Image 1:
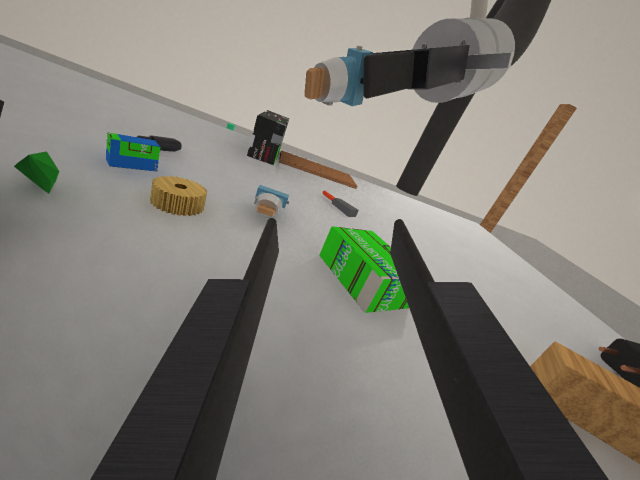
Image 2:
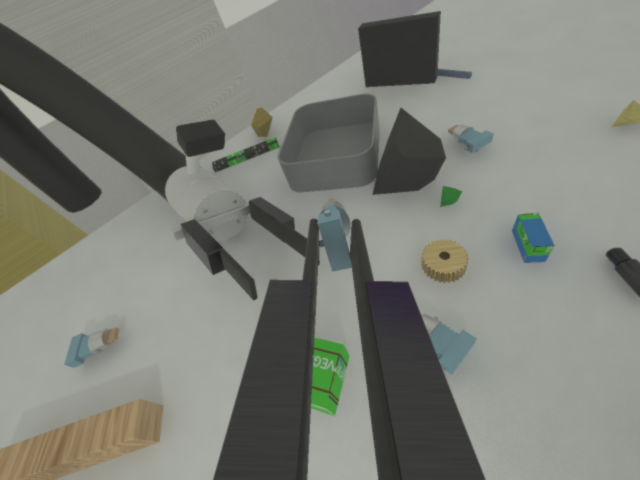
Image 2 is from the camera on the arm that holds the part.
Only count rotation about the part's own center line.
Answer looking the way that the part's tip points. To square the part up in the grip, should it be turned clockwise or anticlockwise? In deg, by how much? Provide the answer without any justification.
15° clockwise

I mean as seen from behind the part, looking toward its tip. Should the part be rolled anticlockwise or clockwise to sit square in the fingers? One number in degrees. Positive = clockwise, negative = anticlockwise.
15

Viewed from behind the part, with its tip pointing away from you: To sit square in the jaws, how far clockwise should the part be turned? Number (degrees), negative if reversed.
15
